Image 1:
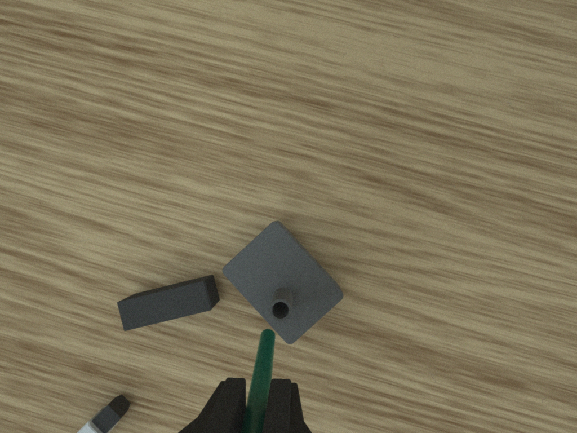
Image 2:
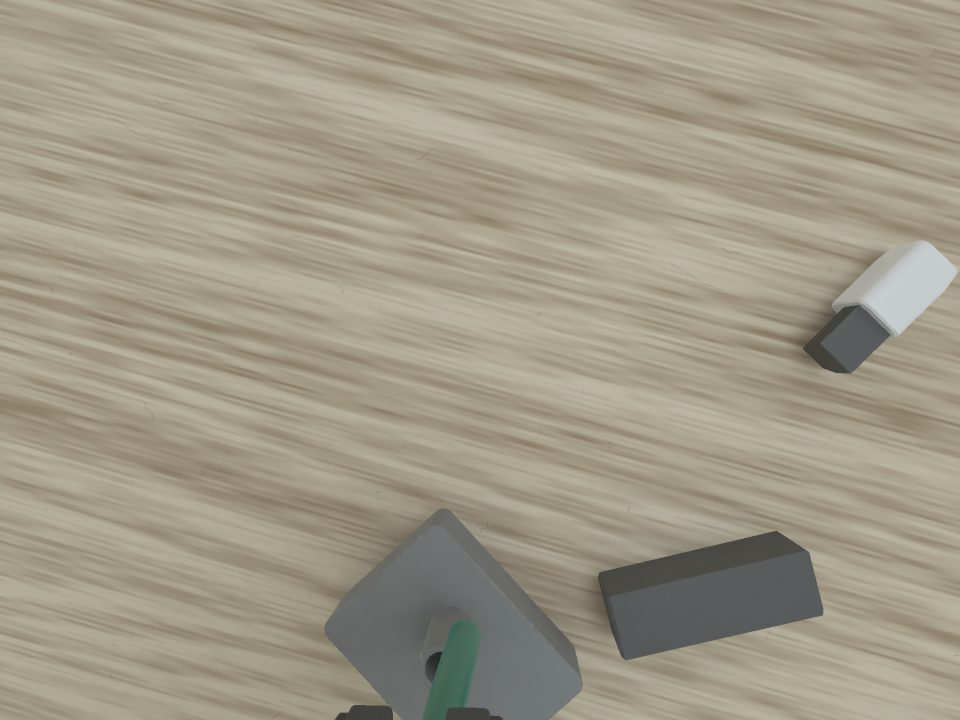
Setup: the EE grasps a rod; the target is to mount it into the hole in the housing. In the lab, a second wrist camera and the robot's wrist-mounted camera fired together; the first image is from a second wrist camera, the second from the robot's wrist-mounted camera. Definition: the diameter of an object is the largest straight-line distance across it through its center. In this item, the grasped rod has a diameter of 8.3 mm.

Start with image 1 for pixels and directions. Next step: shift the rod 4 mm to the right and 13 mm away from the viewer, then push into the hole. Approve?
Not yet. That move goes the wrong way. Tilt the rod's back end 3 degrees to the left, pivoting on its tip. Move the rod 4 mm to the right and 13 mm toward the viewer. Then push it straight in.
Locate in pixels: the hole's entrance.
(280, 310)
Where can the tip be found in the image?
(267, 336)
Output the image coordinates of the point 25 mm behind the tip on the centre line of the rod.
(264, 361)
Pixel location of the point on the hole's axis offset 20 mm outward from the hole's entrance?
(277, 324)
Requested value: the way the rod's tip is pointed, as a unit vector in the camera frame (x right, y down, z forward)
[-0.01, -0.03, 1.00]
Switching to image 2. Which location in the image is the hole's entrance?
(442, 669)
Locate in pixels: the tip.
(464, 636)
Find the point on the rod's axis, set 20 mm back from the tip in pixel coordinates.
(454, 676)
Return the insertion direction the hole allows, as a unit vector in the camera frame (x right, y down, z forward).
[0.04, -0.01, 1.00]
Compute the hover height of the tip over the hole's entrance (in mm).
6
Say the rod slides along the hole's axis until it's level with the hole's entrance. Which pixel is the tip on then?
(466, 624)
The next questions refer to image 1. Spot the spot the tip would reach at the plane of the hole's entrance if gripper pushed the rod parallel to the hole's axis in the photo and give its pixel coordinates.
(269, 331)
